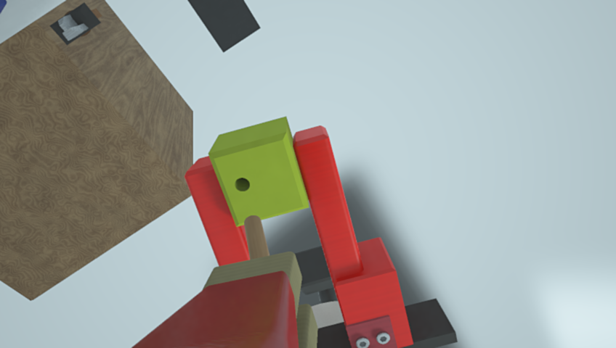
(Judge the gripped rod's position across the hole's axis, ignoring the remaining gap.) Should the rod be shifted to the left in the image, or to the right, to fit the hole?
It should be shifted to the left.
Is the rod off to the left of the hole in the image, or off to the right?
It's off to the right.
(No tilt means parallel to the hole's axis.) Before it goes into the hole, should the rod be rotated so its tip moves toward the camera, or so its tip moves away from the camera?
It should be rotated so its tip moves away from the camera.
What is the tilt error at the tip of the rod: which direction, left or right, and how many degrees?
Left, 11°
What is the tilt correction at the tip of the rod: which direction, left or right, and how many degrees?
Right, 11°
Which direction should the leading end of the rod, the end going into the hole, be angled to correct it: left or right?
right
